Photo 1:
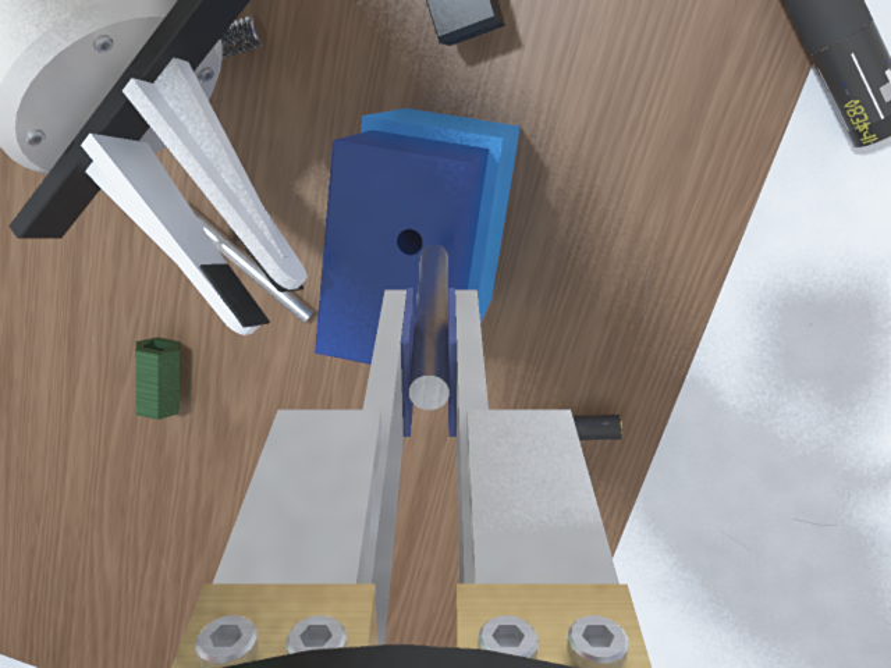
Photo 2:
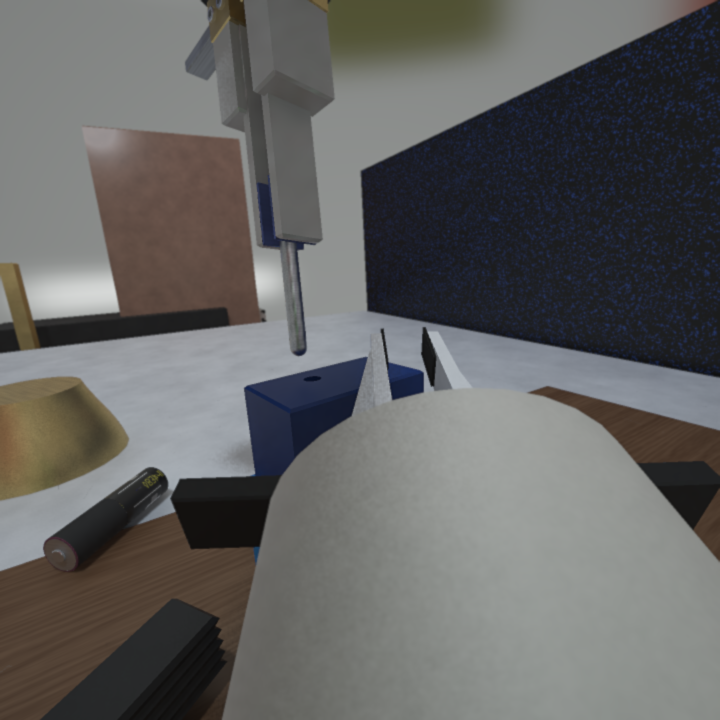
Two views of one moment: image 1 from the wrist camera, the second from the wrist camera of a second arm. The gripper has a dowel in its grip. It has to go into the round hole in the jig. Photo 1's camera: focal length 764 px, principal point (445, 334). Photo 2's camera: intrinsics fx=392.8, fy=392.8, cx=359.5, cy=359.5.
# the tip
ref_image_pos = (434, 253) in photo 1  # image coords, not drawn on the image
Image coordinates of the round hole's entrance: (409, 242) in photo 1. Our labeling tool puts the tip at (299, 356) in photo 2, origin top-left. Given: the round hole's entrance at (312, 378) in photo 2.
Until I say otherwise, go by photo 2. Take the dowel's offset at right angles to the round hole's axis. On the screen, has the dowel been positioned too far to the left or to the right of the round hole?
It has been positioned too far to the left.

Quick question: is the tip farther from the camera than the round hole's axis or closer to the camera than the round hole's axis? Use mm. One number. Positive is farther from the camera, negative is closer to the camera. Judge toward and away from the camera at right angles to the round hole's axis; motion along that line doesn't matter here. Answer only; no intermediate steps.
7.4

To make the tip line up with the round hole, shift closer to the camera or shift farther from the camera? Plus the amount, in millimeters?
closer, 7.4 mm

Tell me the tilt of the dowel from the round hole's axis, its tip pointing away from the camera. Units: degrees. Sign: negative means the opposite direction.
-12

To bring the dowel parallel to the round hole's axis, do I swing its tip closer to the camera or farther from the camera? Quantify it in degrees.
farther, 12°

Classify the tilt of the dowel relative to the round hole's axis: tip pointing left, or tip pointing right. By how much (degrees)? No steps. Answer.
right, 1°
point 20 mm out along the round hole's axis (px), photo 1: (392, 258)
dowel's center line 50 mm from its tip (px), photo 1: (431, 334)
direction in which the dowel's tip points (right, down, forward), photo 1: [0.00, -0.43, 0.90]
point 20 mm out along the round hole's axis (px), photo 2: (308, 330)
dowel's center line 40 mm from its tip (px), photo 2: (289, 260)
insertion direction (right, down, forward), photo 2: [0.05, 0.97, 0.25]
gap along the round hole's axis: 8.2 mm
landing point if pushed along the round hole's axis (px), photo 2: (301, 374)
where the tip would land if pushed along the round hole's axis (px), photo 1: (440, 246)

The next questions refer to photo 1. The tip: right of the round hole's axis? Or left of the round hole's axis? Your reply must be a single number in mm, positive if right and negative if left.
8.6

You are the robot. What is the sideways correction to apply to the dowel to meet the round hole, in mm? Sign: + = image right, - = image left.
-8.6 mm
